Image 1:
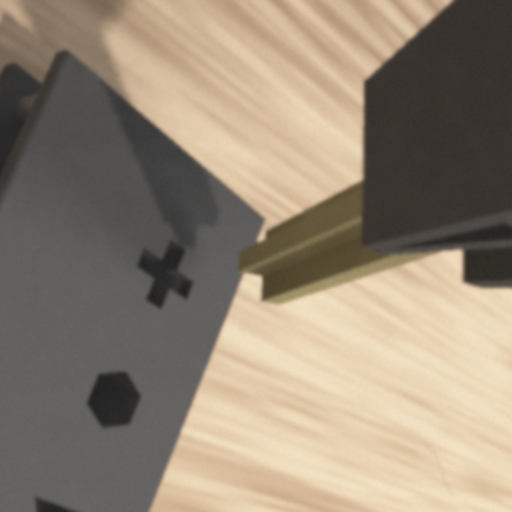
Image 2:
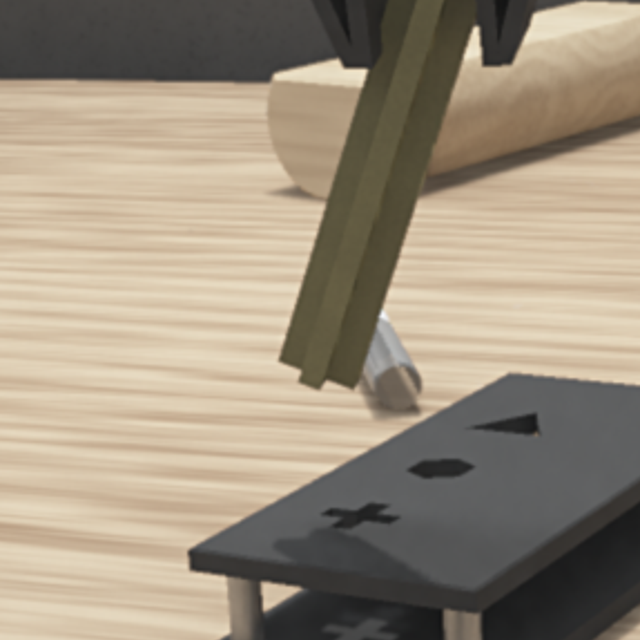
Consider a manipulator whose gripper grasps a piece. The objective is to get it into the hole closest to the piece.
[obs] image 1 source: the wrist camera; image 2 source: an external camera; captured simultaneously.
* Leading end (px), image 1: (272, 268)
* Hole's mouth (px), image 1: (165, 274)
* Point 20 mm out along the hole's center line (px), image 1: (241, 276)
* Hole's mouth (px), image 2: (360, 515)
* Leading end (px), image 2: (318, 371)
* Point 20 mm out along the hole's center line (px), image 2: (352, 382)
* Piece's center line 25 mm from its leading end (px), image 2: (368, 214)
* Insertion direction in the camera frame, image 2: [0.05, 0.95, 0.30]
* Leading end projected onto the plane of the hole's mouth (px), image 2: (327, 520)
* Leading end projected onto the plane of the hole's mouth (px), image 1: (187, 266)
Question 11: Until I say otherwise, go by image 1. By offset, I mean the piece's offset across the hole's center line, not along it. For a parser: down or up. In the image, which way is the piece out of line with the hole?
up
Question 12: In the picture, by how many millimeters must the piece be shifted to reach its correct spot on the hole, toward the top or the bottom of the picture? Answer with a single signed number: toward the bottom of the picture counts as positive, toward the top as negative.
+2 mm
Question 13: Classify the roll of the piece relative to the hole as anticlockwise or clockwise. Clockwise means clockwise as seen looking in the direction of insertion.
Anticlockwise
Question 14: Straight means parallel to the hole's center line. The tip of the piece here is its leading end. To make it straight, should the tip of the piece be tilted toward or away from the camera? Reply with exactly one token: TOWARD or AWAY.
TOWARD
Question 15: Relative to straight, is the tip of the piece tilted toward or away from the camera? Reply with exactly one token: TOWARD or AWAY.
AWAY
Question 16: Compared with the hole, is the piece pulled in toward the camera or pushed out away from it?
Pushed out
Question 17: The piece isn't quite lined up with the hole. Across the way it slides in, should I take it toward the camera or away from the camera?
toward
